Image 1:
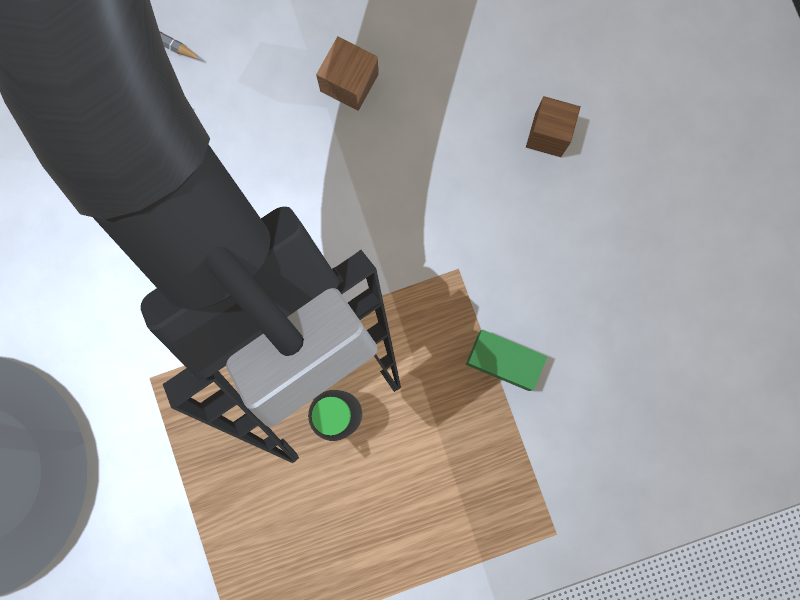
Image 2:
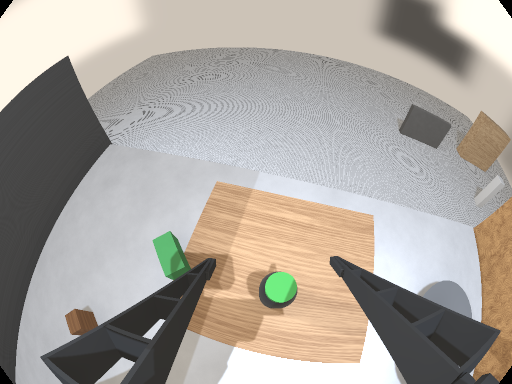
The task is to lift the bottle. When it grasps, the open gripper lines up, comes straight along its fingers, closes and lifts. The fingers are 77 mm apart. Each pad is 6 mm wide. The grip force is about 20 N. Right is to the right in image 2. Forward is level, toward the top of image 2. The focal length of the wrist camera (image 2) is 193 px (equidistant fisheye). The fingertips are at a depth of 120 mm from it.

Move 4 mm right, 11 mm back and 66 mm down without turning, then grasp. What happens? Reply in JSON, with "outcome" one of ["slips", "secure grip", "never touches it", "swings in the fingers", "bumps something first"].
{"outcome": "secure grip"}

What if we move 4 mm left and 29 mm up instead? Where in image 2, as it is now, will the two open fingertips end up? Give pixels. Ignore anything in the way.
[198, 248] and [340, 246]

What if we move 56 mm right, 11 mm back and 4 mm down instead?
[300, 278] and [392, 265]
